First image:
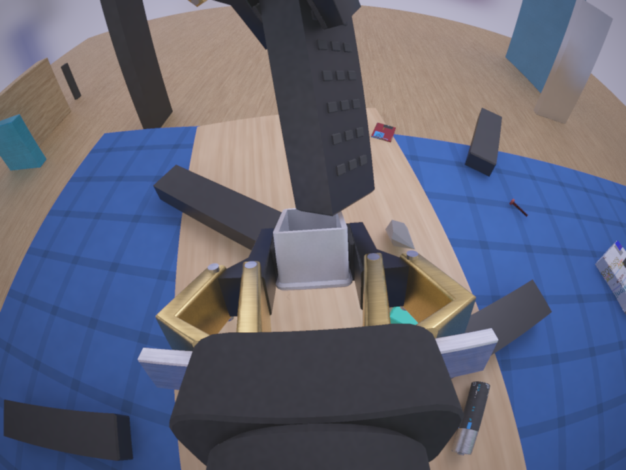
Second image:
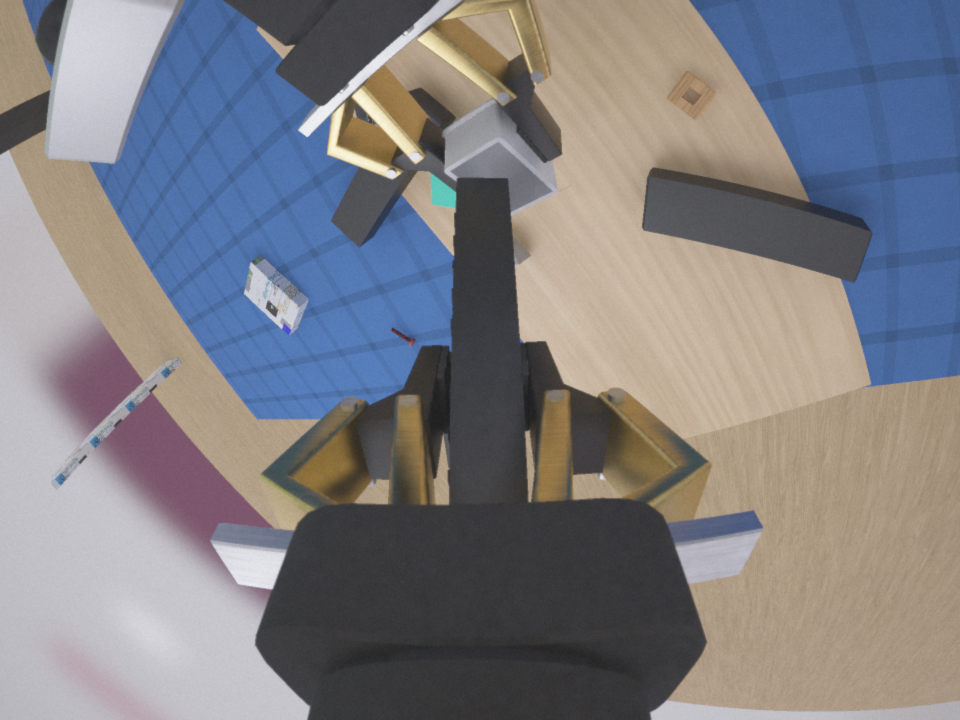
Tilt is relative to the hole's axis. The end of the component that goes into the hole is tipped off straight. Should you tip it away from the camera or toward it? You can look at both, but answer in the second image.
toward

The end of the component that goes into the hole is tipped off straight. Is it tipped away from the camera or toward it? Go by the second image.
away

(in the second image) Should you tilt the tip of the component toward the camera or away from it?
toward

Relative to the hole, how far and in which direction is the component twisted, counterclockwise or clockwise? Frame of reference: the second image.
It's twisted 41.1° clockwise.

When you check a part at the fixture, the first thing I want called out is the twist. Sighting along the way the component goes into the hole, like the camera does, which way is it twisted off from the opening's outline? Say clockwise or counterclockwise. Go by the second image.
clockwise

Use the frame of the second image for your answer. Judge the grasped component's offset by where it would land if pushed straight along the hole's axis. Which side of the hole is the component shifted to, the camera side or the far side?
The far side, 8.1 mm.

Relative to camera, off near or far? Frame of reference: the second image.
Far

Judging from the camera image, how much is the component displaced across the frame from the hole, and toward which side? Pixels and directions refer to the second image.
9.3 mm toward the left

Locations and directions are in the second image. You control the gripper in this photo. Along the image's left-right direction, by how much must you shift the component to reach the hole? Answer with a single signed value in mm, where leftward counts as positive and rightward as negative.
-9.3 mm

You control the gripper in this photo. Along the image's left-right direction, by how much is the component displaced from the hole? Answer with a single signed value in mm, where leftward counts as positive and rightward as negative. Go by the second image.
+9.3 mm

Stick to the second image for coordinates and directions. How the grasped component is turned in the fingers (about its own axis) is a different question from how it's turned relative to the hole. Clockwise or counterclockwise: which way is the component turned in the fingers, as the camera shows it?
clockwise
